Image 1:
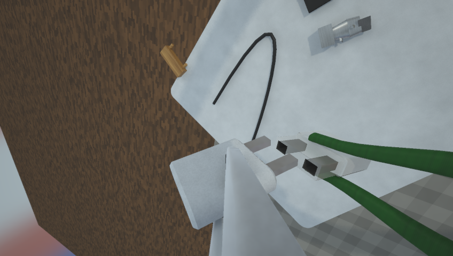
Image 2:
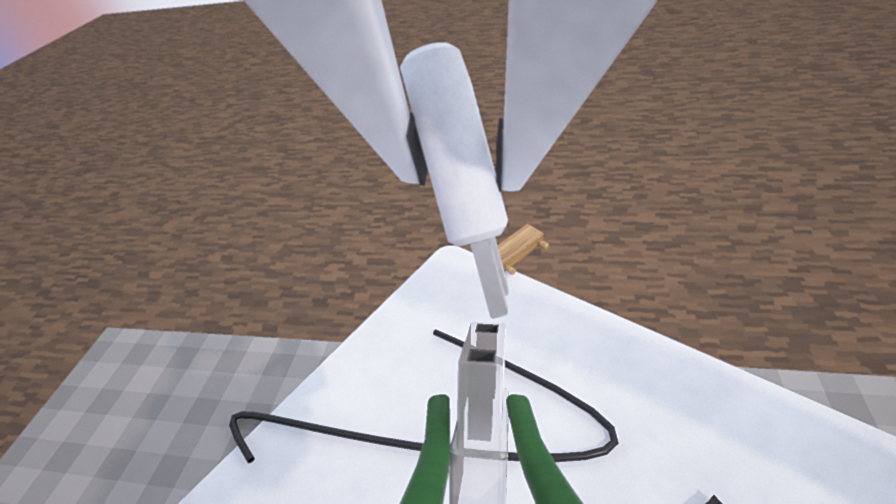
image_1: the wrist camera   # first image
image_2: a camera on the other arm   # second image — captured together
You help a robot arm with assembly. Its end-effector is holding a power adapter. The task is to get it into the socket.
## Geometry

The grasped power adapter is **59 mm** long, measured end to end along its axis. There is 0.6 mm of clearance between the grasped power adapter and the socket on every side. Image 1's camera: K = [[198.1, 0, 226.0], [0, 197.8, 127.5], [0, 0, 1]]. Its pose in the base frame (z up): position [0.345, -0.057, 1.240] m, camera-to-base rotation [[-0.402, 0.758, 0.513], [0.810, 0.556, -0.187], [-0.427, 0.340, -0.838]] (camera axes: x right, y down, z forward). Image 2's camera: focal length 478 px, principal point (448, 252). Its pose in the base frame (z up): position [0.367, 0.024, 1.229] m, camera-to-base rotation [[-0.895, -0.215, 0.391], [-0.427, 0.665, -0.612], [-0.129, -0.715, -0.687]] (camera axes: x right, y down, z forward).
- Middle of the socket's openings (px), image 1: (294, 156)
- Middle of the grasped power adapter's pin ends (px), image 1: (280, 148)
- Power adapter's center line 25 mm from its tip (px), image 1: (242, 165)
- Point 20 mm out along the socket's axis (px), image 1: (267, 161)
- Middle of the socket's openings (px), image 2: (484, 340)
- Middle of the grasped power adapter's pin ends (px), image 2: (501, 303)
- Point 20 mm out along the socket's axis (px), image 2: (486, 259)
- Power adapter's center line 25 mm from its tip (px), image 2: (475, 206)
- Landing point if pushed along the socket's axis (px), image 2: (500, 335)
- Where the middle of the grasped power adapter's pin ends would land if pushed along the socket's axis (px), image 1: (290, 147)
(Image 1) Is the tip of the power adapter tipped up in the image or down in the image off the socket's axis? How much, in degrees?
13° up
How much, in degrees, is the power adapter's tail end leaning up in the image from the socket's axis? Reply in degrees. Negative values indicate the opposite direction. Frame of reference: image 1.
-13
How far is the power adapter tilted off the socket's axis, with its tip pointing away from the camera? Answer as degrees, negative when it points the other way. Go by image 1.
-10
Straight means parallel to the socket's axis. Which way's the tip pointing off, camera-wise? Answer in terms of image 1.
Toward the camera.
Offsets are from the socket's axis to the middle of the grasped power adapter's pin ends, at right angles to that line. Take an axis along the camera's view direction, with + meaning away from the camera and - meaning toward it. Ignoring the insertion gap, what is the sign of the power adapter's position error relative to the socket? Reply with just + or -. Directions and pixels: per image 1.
+
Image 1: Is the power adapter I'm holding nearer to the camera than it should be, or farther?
It's farther than it should be.
